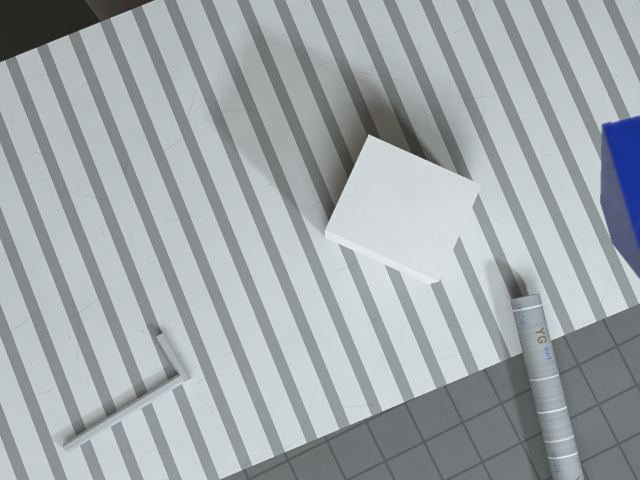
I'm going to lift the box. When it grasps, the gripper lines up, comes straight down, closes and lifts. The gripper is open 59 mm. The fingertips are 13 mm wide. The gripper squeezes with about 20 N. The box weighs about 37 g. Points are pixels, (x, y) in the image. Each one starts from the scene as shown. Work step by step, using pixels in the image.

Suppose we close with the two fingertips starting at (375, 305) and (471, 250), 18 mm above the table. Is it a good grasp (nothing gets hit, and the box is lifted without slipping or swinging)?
Way in: clear.
The fingers overlap it by 27 mm from their tips.
They meet a corner or a slope.
That's too steep for friction to hold.
Answer: No

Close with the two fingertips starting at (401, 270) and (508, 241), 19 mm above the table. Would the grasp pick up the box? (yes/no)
Way in: a finger hits the box at (395, 256).
Answer: no
